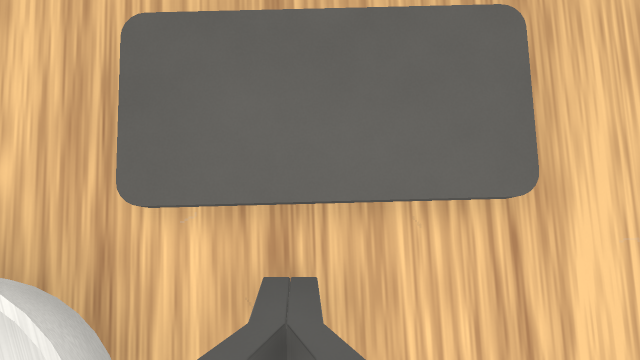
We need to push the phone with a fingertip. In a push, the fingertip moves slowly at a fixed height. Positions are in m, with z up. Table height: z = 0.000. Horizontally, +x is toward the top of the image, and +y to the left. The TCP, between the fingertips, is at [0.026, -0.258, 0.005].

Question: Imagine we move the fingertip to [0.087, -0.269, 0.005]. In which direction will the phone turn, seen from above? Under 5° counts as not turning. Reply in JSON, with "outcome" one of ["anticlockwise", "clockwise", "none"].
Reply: {"outcome": "none"}
